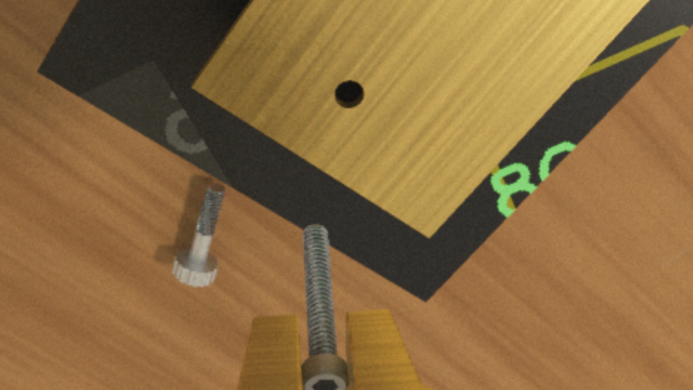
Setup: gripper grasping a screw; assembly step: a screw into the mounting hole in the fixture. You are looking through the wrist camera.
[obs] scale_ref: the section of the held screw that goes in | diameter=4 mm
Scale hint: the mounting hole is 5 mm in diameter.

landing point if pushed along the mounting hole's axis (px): (309,175)
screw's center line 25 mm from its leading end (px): (323,359)
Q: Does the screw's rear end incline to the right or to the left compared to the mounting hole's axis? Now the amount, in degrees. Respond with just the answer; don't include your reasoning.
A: left, 2 deg
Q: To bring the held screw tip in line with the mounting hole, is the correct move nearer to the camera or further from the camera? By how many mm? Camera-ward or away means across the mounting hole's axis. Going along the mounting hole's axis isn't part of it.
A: nearer, 14.0 mm
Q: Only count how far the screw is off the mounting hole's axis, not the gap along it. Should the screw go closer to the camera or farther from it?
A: Closer
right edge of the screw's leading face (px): (327,231)
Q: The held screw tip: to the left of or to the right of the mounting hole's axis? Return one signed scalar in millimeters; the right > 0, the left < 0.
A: -8.7
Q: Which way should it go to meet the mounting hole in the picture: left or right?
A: Right
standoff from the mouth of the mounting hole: 18.7 mm
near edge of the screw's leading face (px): (313,224)
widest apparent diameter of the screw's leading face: 25 px
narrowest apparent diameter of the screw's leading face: 18 px
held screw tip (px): (315,233)
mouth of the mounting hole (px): (349,94)
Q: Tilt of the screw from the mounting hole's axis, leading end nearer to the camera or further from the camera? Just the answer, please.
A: nearer
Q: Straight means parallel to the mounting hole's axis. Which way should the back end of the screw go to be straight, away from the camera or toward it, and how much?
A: Toward the camera, 10 degrees.
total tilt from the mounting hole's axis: 11 deg
